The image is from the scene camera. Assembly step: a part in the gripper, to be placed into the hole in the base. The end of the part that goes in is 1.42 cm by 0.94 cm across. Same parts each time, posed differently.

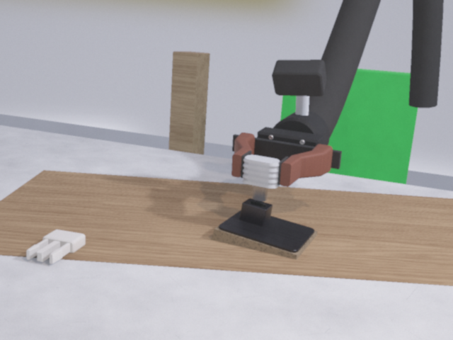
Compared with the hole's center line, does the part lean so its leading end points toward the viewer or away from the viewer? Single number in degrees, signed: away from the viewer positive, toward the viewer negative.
3.8
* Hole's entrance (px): x=257, y=203
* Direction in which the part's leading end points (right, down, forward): [-0.04, 0.94, 0.33]

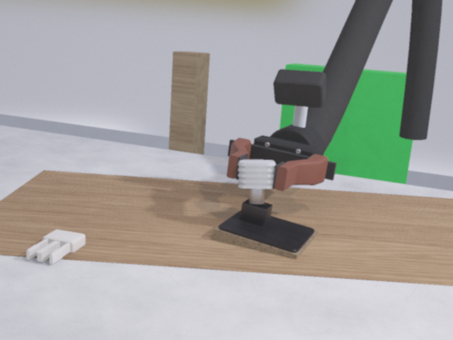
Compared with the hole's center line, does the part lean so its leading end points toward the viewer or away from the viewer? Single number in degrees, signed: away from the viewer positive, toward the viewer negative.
-3.5
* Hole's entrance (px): x=257, y=203
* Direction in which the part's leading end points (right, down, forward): [0.01, 0.98, 0.20]

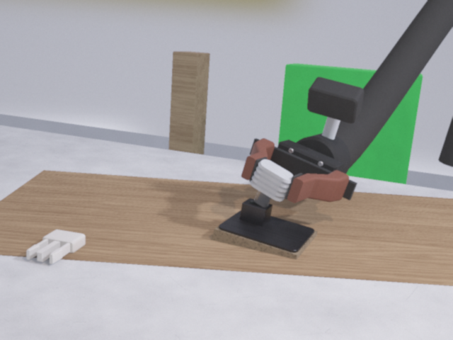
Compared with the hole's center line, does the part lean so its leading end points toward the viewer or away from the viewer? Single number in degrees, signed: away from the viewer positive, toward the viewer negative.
16.1
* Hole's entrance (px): x=257, y=203
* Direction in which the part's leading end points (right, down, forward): [-0.33, 0.78, 0.53]

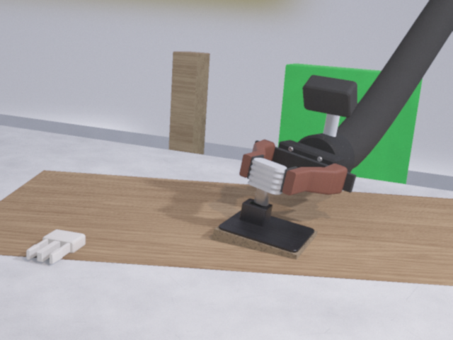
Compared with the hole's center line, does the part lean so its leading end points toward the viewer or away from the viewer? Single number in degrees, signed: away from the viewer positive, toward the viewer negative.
0.4
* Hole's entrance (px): x=257, y=203
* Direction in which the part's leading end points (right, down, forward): [-0.19, 0.94, 0.28]

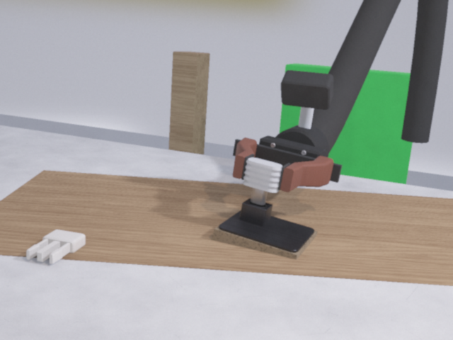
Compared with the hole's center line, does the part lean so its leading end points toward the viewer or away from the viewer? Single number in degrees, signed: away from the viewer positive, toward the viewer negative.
0.0
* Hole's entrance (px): x=257, y=203
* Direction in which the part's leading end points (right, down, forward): [-0.15, 0.95, 0.27]

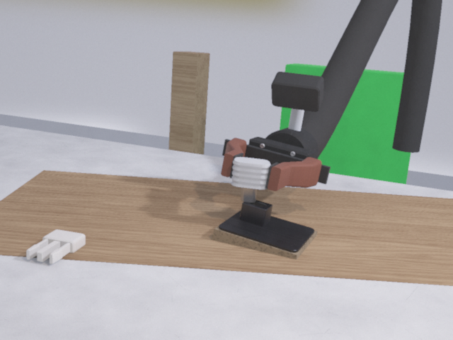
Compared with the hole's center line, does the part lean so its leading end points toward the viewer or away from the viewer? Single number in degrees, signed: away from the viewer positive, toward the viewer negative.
4.0
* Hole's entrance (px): x=257, y=203
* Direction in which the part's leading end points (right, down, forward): [-0.07, 0.94, 0.34]

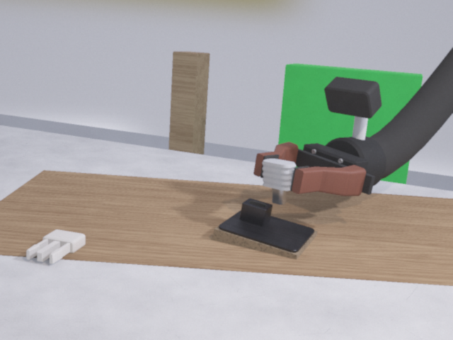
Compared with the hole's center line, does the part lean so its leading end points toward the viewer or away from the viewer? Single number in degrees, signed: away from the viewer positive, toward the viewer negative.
-1.7
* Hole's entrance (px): x=257, y=203
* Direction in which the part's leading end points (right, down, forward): [0.03, 0.97, 0.23]

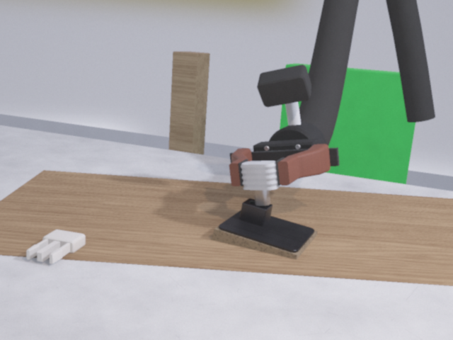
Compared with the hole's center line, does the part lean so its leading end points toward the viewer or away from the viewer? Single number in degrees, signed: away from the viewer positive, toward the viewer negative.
-3.7
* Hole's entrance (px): x=257, y=203
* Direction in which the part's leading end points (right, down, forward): [0.12, 0.98, 0.18]
